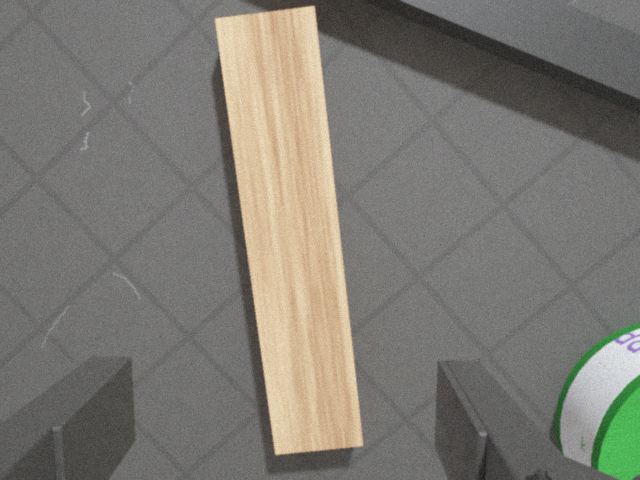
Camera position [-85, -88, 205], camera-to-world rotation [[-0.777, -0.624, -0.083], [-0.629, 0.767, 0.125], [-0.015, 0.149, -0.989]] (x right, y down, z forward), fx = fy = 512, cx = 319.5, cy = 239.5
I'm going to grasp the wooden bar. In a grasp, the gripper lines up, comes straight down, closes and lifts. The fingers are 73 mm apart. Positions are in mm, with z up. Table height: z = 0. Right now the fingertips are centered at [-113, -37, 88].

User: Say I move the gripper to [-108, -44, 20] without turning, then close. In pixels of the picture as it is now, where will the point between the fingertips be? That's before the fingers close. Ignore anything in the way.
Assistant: [300, 294]

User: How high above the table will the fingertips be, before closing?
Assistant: 20 mm

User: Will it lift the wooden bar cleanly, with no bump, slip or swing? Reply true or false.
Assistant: false
